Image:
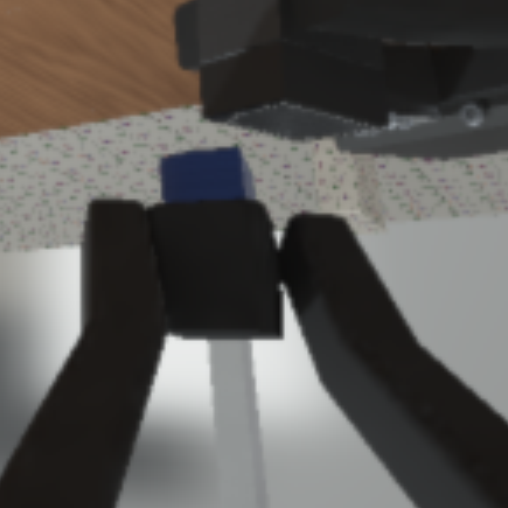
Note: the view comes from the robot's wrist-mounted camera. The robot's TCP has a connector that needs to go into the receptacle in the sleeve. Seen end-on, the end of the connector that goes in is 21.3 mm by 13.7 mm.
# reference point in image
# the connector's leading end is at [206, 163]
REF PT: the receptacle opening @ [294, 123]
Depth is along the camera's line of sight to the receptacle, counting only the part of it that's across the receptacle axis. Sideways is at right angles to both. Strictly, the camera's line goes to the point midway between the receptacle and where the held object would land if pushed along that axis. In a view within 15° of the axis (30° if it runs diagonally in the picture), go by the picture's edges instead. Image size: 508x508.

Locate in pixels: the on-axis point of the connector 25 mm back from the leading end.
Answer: [220, 309]
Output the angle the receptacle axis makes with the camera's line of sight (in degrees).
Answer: 76 degrees
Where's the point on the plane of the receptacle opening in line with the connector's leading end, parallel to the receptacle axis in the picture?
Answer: [204, 129]
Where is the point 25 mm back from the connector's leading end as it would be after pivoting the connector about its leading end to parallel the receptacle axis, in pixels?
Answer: [210, 309]
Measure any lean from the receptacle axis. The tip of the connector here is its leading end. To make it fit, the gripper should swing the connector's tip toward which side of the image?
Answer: Right
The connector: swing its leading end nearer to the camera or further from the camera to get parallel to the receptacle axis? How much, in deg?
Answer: Nearer, 2 degrees
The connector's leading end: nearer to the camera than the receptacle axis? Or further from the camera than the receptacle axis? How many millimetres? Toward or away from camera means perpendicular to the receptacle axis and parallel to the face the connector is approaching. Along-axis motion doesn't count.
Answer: Unclear from this view: somewhere between 0 mm and 11 mm further. A closer look or another angle would help.
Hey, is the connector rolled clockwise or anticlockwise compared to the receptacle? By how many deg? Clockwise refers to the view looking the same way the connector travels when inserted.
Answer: Clockwise, 37 degrees
